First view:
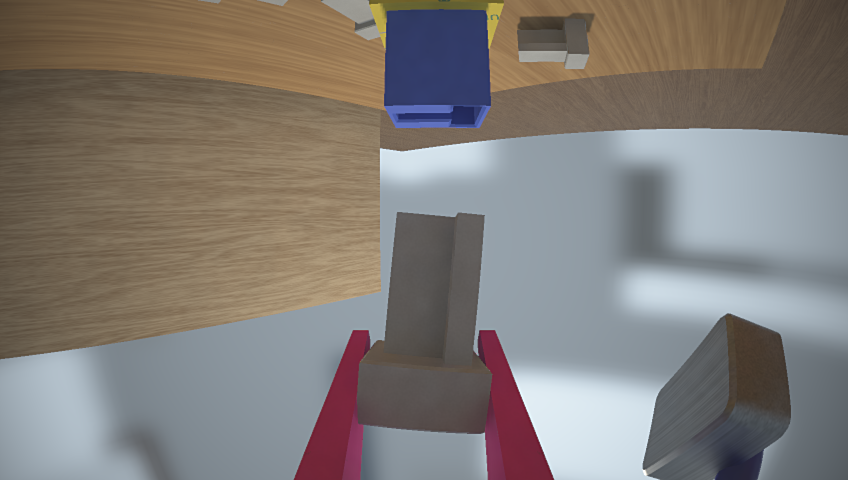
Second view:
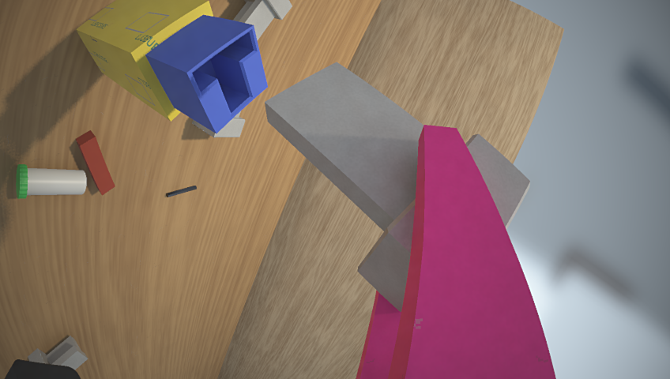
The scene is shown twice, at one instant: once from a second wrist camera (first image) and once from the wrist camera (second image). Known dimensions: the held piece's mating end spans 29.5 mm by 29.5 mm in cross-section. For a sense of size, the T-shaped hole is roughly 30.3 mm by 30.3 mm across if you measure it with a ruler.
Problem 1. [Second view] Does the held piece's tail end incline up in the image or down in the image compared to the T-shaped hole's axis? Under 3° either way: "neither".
Down
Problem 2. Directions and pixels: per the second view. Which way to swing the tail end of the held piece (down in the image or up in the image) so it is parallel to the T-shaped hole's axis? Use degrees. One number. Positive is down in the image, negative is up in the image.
-13
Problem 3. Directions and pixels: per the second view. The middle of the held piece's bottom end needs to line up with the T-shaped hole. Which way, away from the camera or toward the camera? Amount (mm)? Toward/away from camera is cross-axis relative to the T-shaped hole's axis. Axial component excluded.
0 mm
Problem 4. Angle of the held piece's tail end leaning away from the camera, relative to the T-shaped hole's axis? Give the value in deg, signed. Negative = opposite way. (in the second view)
-3
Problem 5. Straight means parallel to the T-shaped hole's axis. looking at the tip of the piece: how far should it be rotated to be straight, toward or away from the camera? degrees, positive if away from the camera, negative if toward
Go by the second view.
-3°
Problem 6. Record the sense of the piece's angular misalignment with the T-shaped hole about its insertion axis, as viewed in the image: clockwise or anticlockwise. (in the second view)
clockwise
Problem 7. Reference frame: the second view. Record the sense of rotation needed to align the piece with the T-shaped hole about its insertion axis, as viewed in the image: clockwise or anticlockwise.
anticlockwise
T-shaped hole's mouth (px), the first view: (437, 117)
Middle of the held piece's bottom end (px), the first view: (438, 218)
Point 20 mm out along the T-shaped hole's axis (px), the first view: (437, 170)
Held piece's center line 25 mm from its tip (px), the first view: (431, 286)
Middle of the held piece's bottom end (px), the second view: (303, 111)
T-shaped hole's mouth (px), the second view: (233, 80)
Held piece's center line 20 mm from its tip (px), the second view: (343, 145)
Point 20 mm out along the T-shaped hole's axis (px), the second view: (267, 94)
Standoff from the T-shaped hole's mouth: 38 mm
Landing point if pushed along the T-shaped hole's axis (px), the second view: (232, 80)
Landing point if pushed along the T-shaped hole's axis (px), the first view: (437, 117)
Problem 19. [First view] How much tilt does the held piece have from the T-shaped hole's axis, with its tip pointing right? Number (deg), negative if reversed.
+5
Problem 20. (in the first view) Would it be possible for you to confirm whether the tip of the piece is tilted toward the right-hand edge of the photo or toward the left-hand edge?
It is tilted toward the right-hand edge.
